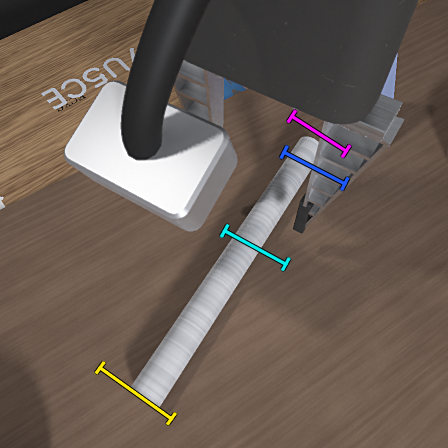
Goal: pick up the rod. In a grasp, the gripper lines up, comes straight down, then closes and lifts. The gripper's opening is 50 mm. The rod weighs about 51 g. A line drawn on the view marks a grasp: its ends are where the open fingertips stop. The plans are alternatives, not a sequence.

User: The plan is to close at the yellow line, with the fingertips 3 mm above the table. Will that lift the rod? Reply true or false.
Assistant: true

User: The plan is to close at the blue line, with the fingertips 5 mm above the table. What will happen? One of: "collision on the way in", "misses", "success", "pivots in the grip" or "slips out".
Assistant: success
